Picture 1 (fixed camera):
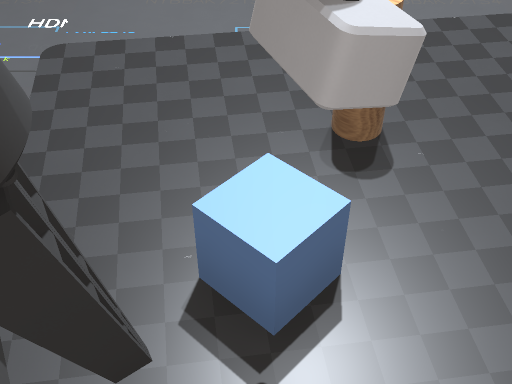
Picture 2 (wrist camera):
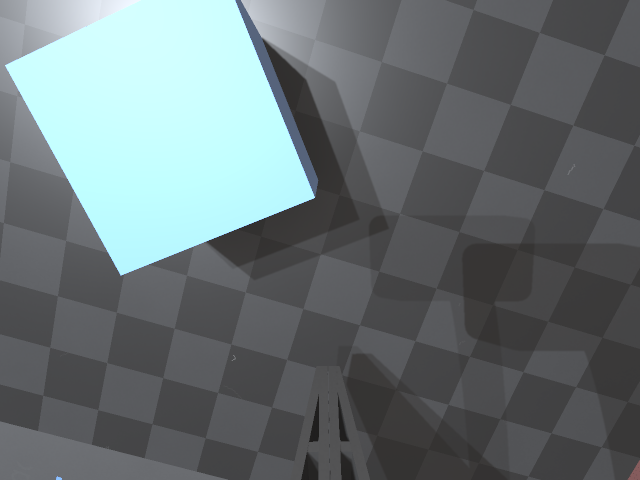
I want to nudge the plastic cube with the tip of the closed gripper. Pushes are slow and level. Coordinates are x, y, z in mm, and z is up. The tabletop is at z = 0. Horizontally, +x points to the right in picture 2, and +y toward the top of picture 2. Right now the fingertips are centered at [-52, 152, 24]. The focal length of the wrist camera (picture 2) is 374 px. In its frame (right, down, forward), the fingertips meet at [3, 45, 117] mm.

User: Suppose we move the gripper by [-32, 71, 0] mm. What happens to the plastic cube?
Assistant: It slides along with almost no turn.
